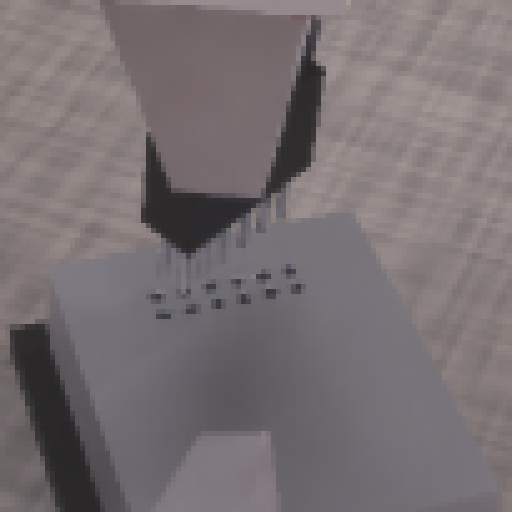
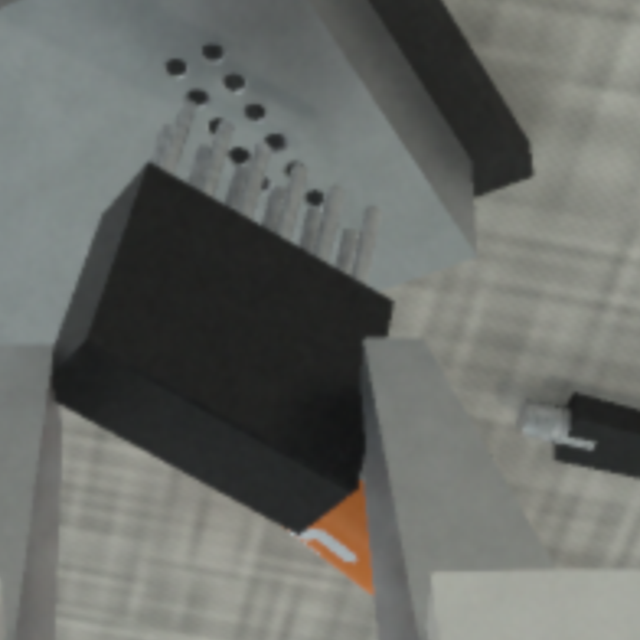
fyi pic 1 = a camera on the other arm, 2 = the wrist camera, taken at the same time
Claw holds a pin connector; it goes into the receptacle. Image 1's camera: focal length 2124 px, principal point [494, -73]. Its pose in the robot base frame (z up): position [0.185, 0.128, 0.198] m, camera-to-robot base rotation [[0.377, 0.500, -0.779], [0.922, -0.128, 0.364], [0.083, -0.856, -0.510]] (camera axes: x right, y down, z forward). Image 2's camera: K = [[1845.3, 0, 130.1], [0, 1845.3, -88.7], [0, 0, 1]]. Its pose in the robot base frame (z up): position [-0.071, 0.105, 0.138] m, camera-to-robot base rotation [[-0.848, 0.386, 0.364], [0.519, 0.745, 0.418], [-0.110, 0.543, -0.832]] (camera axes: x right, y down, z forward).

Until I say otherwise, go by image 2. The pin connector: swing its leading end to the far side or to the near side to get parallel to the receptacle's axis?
Far side
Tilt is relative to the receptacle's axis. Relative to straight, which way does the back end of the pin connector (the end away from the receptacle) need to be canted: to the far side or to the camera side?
Camera side
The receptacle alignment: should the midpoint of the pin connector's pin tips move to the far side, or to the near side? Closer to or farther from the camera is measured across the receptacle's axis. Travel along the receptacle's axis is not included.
Far side
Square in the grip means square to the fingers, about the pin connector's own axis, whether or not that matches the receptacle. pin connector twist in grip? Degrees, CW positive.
+30°
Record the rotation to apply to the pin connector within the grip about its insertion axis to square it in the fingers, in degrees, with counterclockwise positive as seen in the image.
+30°
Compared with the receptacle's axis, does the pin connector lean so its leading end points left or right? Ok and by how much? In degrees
Right, 8°
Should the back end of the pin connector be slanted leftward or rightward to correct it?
It should be slanted rightward.
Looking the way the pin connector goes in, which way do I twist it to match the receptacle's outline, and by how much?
Clockwise, 30°
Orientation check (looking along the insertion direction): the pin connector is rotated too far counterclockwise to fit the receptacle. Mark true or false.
True
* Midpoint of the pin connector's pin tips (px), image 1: [222, 243]
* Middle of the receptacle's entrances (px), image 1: [227, 291]
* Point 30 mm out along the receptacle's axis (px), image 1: [231, 97]
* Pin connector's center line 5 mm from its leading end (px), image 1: [225, 216]
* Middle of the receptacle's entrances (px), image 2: [246, 135]
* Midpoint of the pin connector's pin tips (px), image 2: [270, 170]
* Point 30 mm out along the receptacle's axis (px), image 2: [222, 409]
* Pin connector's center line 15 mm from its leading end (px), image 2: [231, 313]
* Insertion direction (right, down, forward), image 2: [0.11, -0.54, 0.83]
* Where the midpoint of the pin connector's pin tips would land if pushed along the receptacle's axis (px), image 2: [274, 125]
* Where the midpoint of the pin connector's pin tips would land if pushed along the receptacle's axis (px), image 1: [221, 278]
